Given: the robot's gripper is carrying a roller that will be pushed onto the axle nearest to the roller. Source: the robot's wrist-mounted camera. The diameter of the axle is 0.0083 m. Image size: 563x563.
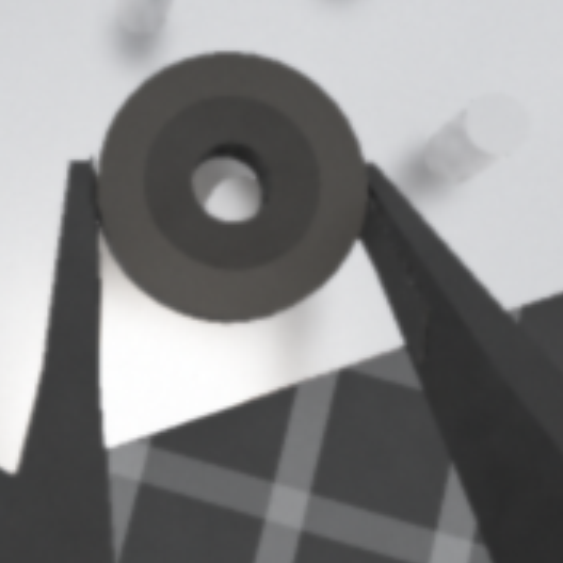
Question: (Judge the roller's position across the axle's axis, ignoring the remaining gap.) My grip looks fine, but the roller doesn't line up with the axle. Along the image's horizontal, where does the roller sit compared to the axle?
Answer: To the left of it.

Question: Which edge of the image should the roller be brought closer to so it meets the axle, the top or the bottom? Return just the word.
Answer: bottom
